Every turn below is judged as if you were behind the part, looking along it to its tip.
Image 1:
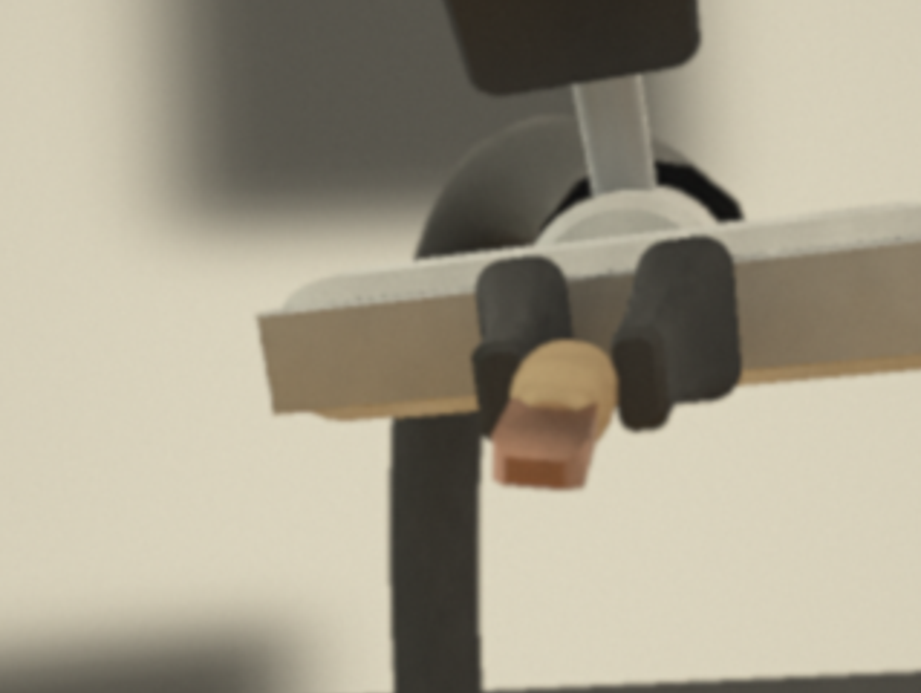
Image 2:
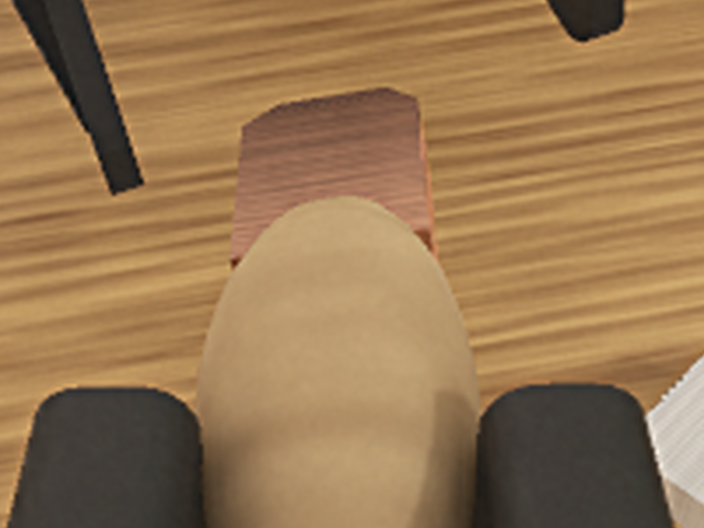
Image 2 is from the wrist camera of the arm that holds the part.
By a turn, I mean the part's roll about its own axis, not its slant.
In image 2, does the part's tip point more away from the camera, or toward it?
Away
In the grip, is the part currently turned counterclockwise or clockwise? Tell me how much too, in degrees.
Counterclockwise, 10°
